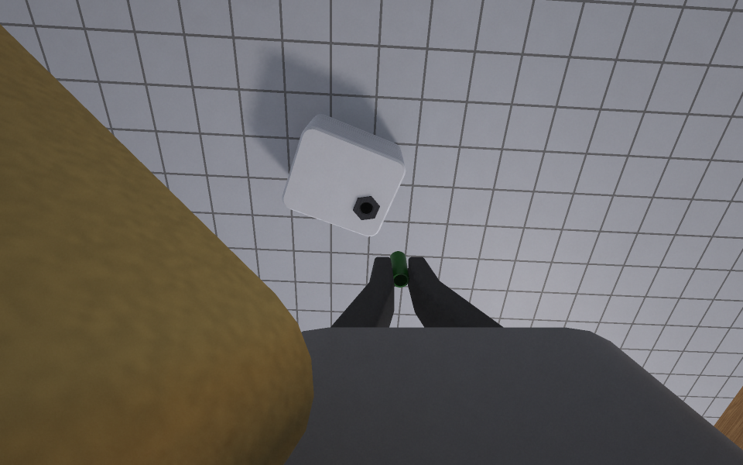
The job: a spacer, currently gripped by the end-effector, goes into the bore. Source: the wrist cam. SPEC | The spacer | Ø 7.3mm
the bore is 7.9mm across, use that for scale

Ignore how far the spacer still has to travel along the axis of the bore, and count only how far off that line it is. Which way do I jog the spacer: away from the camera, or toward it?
away

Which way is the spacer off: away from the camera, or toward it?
toward

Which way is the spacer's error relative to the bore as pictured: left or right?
Right

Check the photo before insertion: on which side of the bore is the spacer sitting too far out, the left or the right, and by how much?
The right, 16.0 mm

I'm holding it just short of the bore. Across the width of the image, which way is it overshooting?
To the right.
